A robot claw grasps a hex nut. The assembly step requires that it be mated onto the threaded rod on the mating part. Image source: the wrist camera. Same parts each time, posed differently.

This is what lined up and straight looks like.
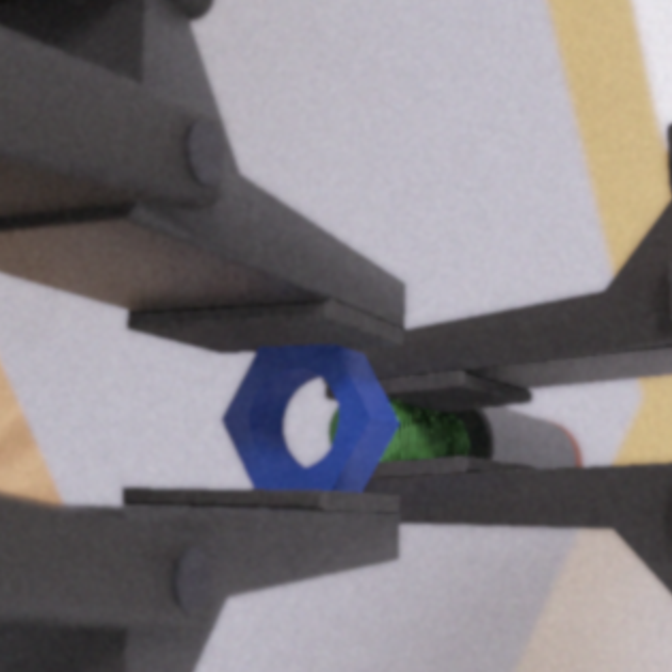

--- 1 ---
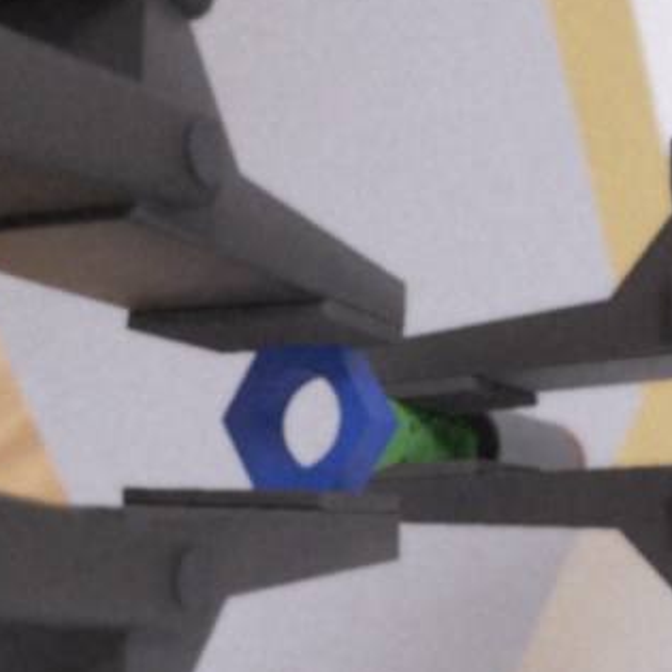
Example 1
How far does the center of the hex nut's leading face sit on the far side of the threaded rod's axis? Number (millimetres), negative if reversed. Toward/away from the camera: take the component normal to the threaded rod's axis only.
-0.4
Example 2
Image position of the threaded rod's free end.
[373, 434]
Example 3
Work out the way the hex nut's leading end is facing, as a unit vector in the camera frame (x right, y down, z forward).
[0.43, 0.03, 0.90]
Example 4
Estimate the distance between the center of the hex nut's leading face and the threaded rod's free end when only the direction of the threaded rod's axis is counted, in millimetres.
15.0 mm

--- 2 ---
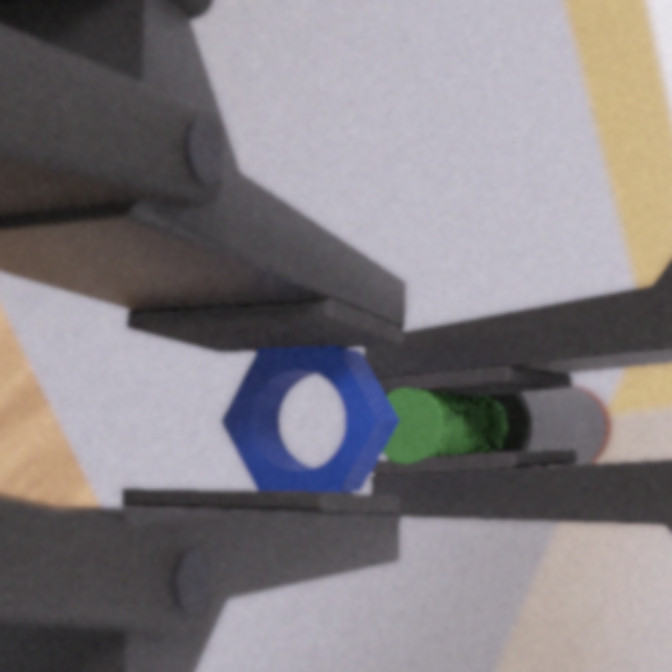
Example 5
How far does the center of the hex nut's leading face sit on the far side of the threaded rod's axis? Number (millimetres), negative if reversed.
5.4
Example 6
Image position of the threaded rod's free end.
[406, 426]
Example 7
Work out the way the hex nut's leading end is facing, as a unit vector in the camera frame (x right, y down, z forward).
[0.34, -0.05, 0.94]
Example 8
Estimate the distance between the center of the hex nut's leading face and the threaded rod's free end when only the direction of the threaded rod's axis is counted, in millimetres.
12.8 mm

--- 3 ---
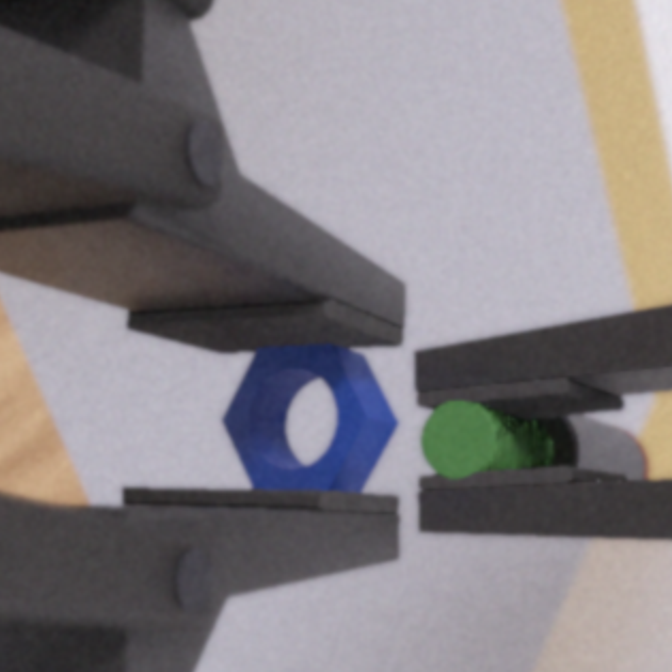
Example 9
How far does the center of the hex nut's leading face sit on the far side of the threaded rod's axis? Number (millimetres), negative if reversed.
11.8
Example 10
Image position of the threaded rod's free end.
[456, 439]
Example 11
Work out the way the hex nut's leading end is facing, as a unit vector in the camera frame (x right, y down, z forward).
[0.48, 0.02, 0.88]
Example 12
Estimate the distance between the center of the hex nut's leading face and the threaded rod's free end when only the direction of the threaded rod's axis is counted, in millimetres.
11.5 mm

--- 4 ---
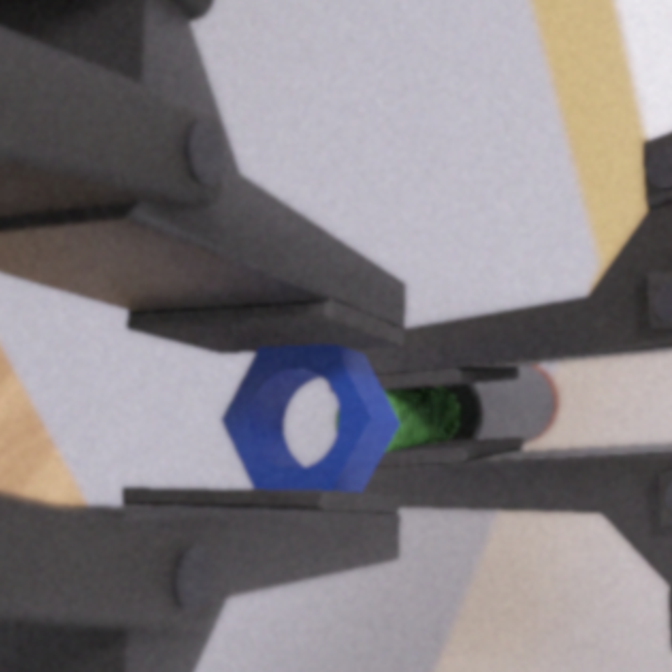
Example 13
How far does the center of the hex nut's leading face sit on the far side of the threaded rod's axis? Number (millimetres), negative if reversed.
-3.6
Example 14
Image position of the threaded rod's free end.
[366, 423]
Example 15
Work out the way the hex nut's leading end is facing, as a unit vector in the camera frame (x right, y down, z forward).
[0.43, 0.02, 0.90]
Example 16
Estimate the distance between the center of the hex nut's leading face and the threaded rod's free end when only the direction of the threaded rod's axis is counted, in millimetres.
21.6 mm

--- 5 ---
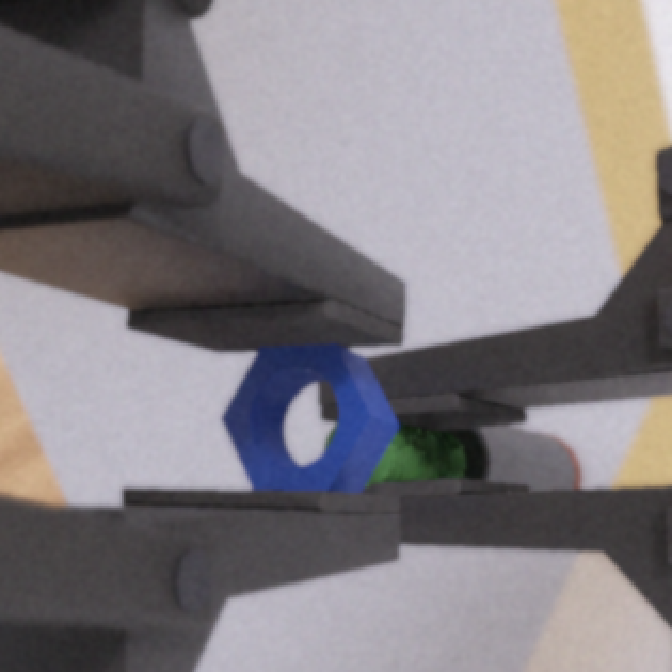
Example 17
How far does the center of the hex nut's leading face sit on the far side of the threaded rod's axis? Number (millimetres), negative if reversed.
-0.9
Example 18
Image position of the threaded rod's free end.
[356, 452]
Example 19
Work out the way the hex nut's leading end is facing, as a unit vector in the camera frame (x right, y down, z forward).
[0.44, 0.08, 0.90]
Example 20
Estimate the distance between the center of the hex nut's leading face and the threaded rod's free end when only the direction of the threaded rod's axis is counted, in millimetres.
11.3 mm
